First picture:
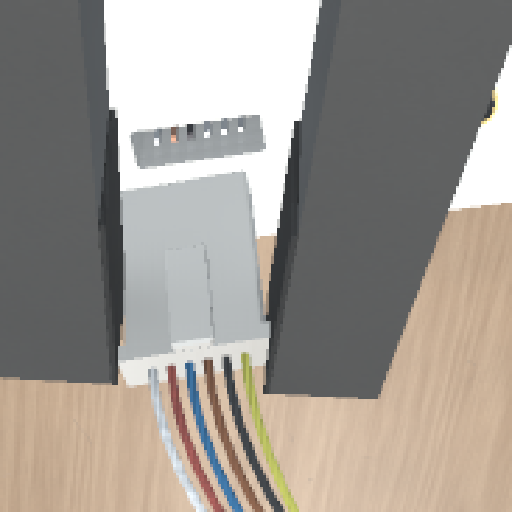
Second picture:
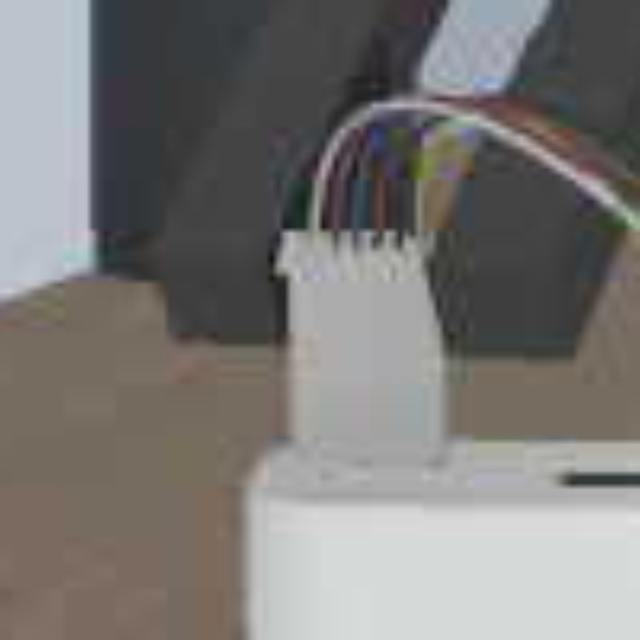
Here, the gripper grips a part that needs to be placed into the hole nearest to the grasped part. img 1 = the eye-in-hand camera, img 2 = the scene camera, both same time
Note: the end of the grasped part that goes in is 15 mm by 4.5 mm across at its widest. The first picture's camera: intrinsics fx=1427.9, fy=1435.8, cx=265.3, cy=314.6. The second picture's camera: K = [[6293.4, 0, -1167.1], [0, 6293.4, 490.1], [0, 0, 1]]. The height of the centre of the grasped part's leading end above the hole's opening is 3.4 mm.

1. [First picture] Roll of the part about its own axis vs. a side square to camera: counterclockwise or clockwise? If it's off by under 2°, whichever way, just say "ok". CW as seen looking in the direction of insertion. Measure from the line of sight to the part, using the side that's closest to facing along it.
counterclockwise

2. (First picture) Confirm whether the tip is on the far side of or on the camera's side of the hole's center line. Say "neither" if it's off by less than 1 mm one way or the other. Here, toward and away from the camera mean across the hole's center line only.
far side

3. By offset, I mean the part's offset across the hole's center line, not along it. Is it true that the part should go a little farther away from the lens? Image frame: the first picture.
No

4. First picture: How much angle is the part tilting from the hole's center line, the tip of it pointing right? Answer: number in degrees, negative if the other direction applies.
-7

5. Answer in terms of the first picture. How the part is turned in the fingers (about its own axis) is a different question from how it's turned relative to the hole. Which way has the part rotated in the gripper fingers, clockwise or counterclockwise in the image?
Counterclockwise

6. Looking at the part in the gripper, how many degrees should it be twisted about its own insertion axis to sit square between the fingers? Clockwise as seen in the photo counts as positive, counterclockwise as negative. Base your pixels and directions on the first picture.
13°

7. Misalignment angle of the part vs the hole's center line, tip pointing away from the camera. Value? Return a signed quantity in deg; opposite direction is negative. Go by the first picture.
-19

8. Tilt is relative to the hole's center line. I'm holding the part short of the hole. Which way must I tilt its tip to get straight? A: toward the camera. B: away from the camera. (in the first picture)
B
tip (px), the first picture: (184,192)
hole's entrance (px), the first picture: (198,141)
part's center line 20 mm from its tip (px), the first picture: (196,332)
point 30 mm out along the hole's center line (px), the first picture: (187,283)
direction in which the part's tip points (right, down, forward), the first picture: [-0.09, -0.81, 0.59]
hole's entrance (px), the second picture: (400,477)
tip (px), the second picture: (371,452)
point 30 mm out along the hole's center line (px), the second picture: (397,184)
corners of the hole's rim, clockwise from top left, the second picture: (326,471), (481,473), (476,483), (320,481)
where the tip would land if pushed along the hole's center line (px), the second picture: (372,486)
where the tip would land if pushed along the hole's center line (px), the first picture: (186,177)
